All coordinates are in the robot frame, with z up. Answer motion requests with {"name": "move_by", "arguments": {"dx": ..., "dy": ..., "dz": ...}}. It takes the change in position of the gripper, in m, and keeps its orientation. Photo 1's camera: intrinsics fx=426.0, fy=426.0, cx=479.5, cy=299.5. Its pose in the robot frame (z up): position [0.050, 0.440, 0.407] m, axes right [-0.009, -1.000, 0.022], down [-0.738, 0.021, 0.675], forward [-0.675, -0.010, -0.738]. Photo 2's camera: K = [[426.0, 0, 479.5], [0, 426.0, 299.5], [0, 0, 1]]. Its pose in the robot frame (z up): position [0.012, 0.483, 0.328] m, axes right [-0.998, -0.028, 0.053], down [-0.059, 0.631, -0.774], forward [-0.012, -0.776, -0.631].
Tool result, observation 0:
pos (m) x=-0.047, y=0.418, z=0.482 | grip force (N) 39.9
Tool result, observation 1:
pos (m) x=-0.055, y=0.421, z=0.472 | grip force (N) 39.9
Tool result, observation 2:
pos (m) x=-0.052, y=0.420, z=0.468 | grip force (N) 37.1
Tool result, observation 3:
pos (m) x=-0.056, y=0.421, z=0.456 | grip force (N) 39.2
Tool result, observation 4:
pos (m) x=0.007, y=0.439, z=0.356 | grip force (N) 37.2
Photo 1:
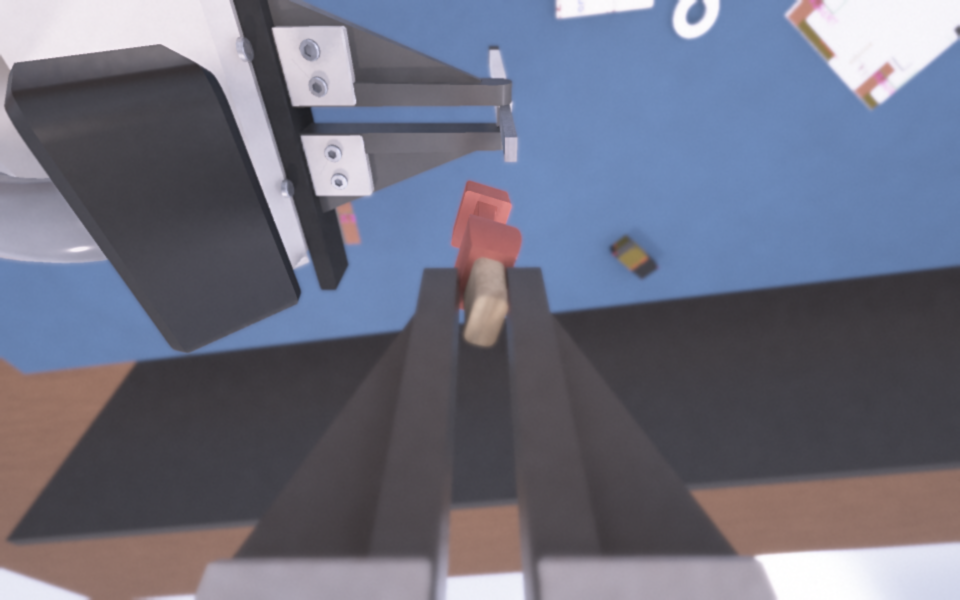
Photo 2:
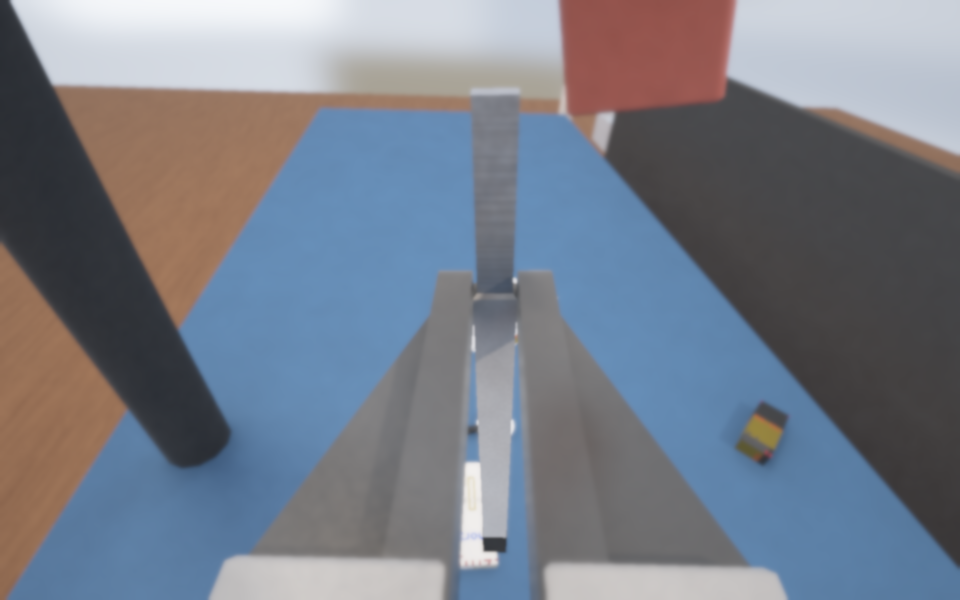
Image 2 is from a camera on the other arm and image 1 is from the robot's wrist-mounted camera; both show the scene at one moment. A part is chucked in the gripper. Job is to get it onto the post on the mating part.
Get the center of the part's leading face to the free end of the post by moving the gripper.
{"name": "move_by", "arguments": {"dx": 0.014, "dy": -0.007, "dz": -0.002}}
